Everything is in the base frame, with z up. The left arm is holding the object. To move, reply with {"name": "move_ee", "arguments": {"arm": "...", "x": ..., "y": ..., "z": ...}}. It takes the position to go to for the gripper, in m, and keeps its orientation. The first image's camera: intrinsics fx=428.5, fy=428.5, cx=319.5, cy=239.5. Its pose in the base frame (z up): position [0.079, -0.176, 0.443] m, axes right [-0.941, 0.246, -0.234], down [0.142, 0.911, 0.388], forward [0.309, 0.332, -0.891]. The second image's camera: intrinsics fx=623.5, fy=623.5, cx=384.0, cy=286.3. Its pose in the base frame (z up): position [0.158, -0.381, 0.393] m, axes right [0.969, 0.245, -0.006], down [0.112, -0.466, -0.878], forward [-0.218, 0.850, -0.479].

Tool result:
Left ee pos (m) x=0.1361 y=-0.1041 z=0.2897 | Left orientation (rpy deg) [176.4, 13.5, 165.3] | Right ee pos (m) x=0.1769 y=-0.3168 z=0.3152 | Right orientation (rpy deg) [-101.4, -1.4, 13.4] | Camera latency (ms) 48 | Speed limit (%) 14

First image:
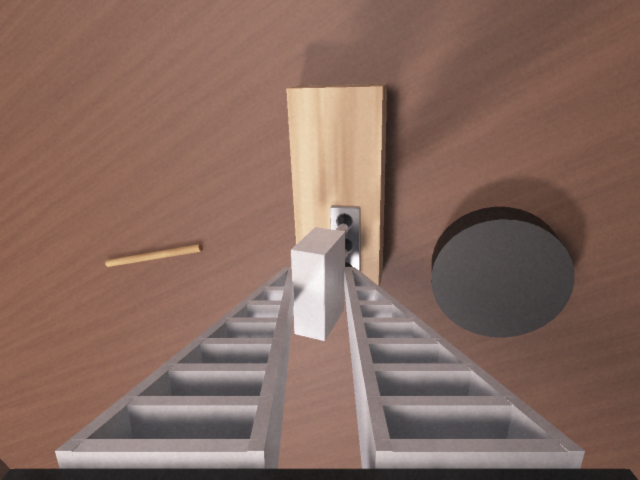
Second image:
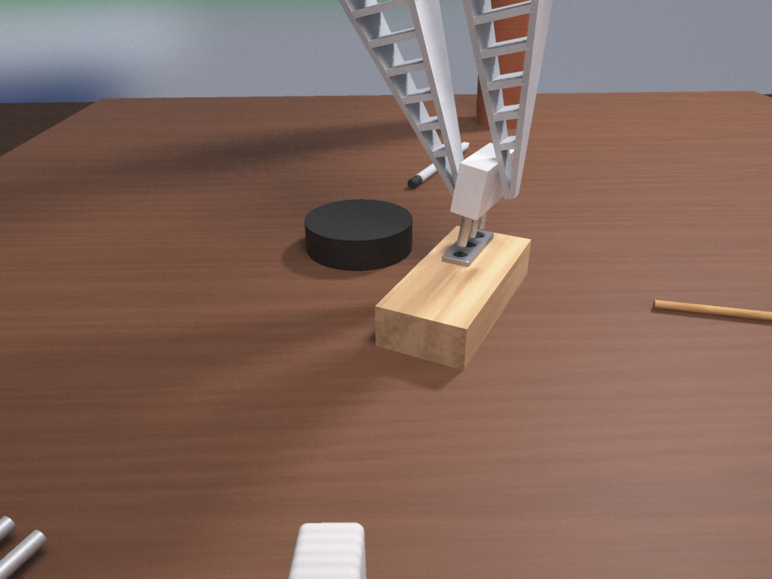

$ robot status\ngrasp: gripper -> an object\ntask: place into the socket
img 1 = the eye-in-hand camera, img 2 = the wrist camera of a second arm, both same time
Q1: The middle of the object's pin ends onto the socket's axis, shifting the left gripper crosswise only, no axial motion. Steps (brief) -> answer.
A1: Now at x=0.1361 y=-0.1041 z=0.2897
Move by x=-0.0006 y=-0.0018 z=0.0000
x: 0.1361 - 0.0006 = 0.1355
y: -0.1041 - 0.0018 = -0.1059
z: 0.2897 + 0.0000 = 0.2897
Answer: {"name": "move_ee", "arguments": {"arm": "left", "x": 0.1355, "y": -0.1059, "z": 0.2897}}
